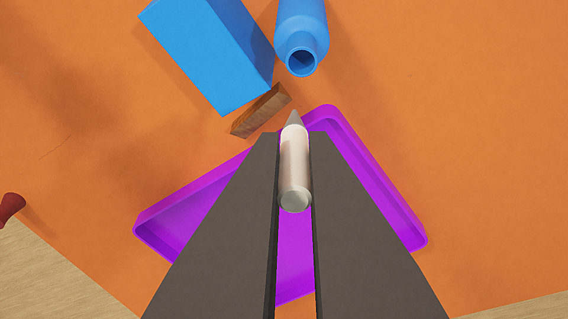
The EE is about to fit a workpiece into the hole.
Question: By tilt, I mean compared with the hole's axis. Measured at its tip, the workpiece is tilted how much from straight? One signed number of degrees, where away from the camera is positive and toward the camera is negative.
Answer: +5°

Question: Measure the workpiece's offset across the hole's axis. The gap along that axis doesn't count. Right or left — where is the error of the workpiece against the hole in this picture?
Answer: Left

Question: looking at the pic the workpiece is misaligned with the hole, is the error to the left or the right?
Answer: to the left

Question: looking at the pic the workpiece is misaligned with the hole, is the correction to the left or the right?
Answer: to the right

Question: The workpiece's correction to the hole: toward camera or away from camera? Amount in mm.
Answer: Toward camera, 2.4 mm.
